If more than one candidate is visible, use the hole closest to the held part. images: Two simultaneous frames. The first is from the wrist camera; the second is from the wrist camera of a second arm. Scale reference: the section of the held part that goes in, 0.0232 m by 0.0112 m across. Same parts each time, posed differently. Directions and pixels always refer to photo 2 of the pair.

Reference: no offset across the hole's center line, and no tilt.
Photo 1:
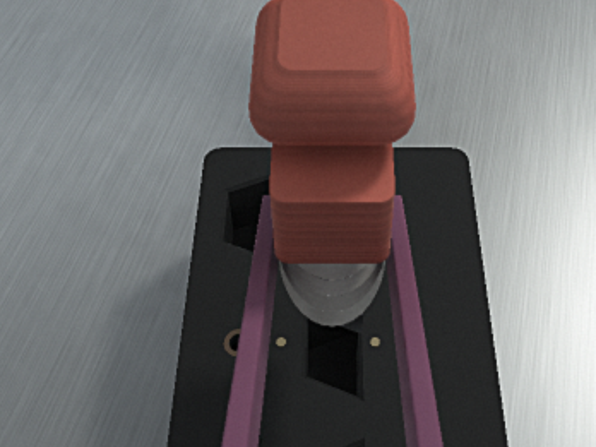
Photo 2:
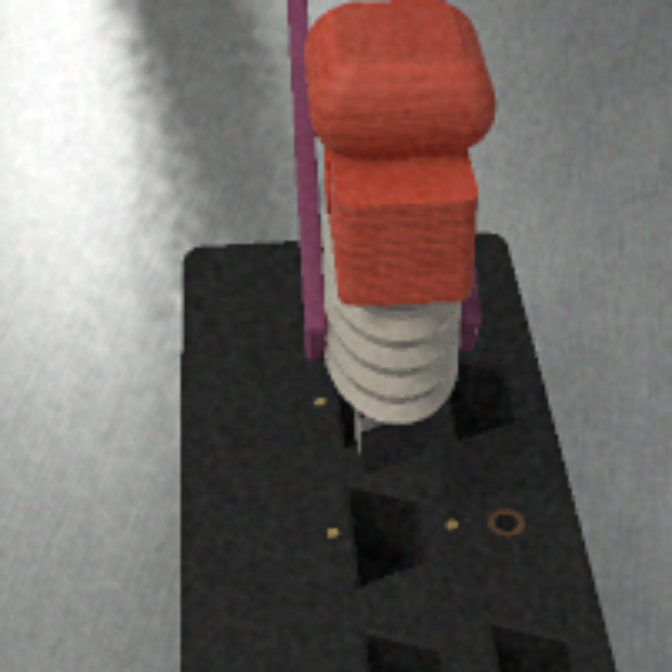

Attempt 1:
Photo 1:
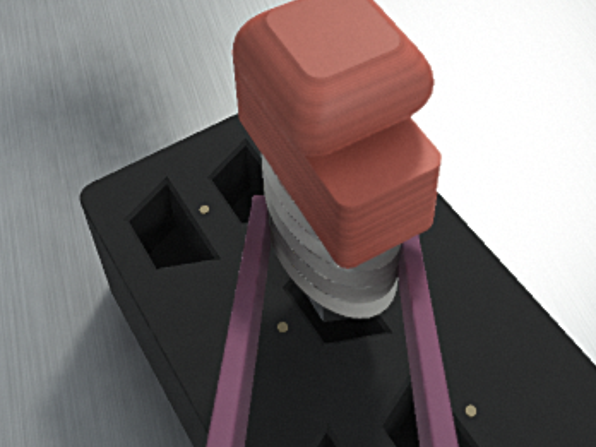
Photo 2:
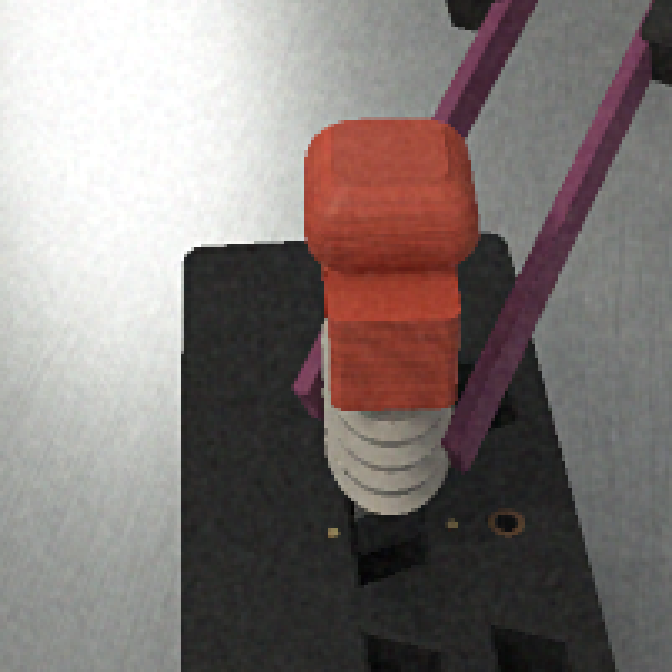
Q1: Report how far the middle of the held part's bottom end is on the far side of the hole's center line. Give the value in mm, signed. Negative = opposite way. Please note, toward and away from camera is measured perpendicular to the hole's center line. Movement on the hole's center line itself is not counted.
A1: 0
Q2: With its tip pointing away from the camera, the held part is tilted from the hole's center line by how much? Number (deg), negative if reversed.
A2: 0
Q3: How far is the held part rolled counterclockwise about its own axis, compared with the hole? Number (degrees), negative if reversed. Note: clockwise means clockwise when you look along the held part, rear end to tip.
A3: -3
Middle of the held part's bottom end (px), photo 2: (387, 515)

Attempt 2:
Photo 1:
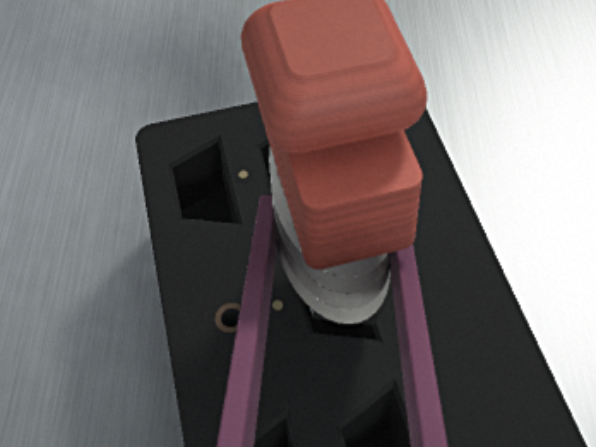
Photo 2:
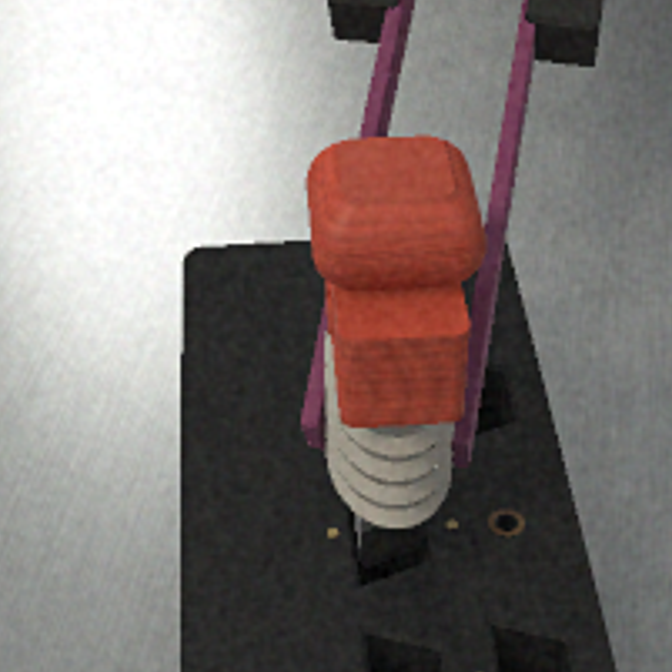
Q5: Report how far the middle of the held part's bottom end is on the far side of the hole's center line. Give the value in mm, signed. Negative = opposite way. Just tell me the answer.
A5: 0
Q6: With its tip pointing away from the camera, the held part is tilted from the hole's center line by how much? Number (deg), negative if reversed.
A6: 0
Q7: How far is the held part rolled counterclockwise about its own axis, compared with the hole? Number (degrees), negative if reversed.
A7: 0
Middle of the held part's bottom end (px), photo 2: (387, 528)

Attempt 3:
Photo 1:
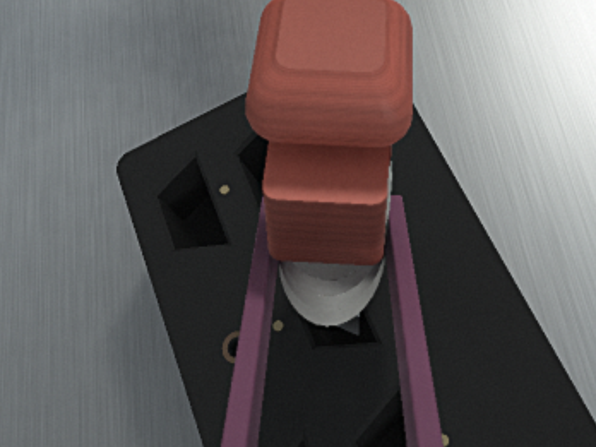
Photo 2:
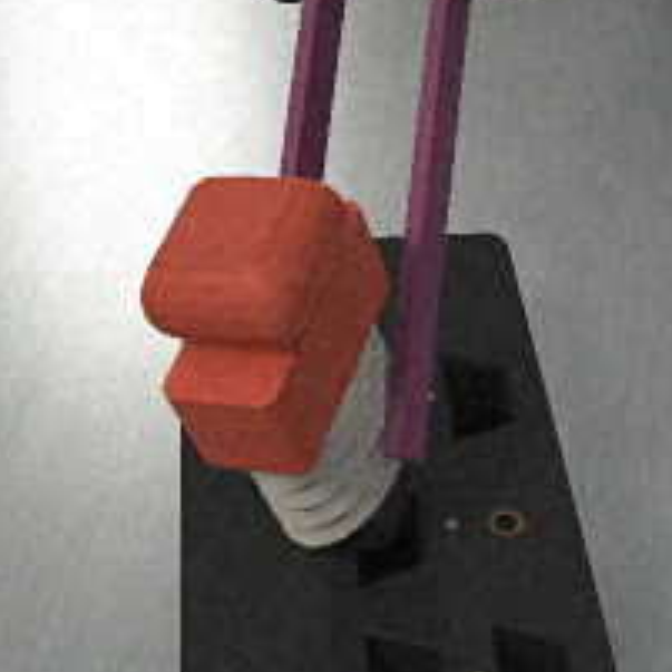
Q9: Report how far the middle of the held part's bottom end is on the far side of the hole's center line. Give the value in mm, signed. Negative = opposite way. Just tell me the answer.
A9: 0
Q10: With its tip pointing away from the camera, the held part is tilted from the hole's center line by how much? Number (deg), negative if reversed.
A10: 10
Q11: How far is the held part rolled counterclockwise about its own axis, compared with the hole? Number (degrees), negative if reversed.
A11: -26
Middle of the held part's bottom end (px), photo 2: (375, 516)

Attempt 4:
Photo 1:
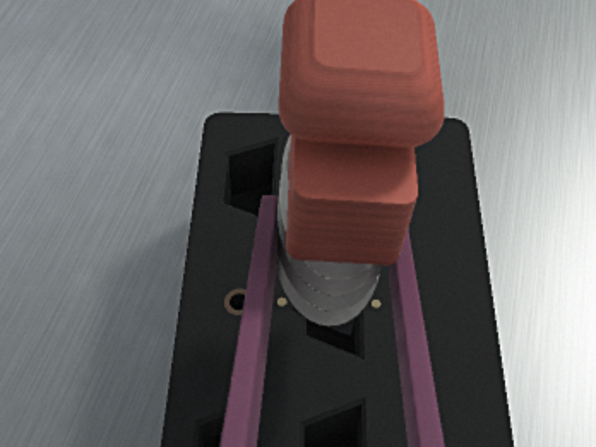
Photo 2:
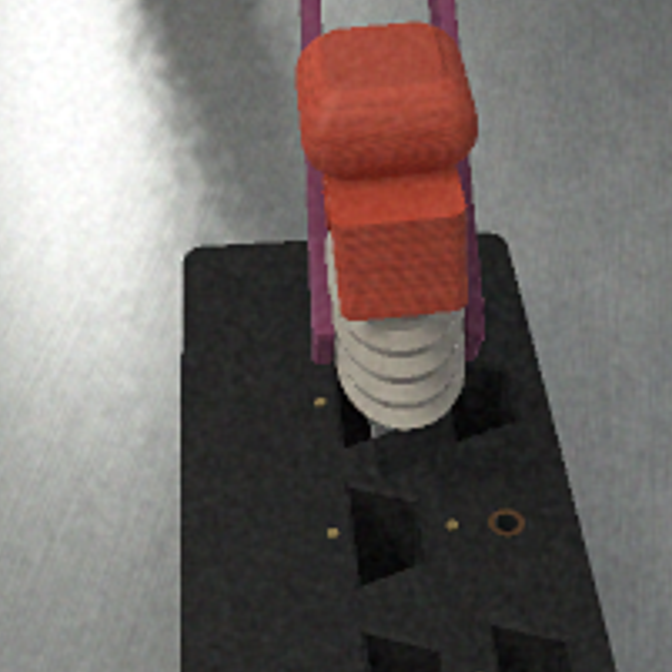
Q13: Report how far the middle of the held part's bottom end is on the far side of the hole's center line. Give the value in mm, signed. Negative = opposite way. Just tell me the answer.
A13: 6
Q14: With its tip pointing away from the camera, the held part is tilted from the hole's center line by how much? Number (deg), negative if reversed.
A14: 1
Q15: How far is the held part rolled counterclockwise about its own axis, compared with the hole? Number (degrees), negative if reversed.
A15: 0
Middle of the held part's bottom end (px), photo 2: (405, 437)
